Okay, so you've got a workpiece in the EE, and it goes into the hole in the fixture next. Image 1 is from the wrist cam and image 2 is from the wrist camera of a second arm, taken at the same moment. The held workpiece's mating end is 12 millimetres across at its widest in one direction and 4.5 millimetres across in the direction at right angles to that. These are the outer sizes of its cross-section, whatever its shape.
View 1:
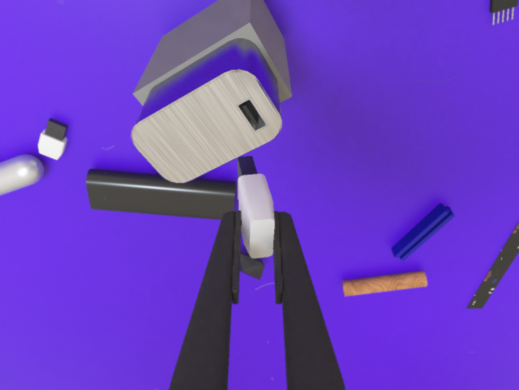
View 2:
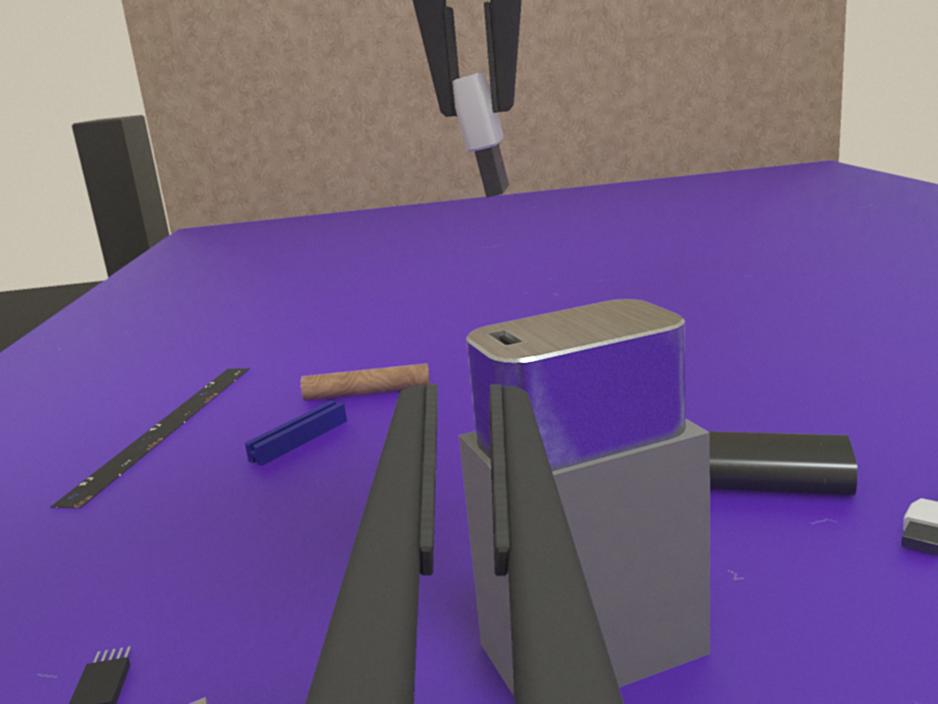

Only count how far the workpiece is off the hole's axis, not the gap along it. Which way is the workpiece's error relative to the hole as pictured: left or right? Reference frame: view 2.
Right
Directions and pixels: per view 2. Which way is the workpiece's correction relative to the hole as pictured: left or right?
Left
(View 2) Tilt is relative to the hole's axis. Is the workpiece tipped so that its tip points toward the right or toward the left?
Its tip points toward the right.
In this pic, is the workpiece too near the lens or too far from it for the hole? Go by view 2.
Too near
